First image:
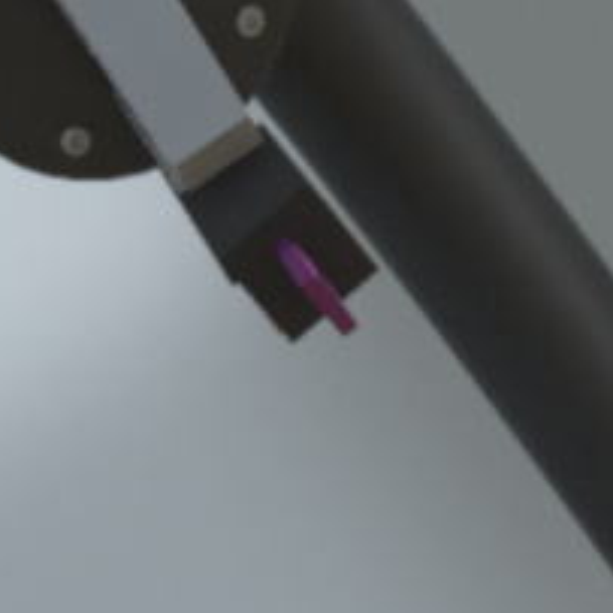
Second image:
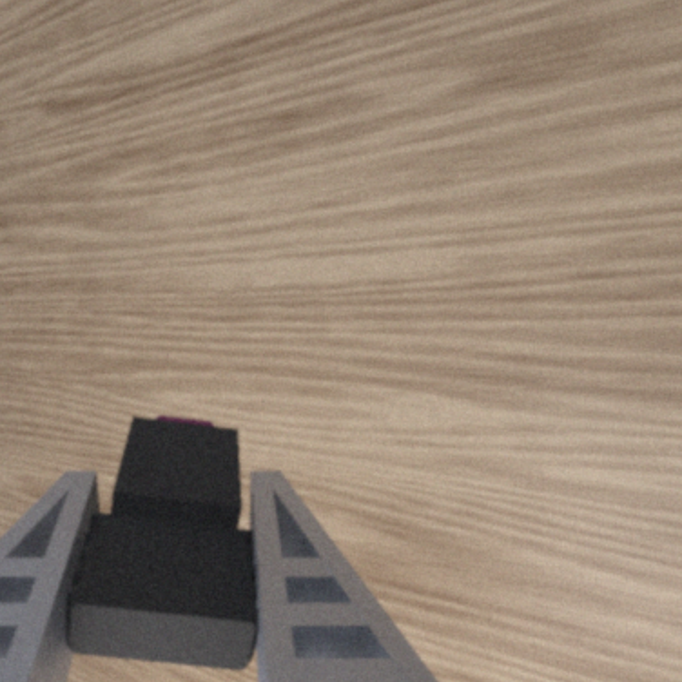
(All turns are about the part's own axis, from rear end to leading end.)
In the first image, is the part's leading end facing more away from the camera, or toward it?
Toward
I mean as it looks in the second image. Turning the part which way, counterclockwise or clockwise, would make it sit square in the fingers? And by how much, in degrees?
Counterclockwise, 8 deg
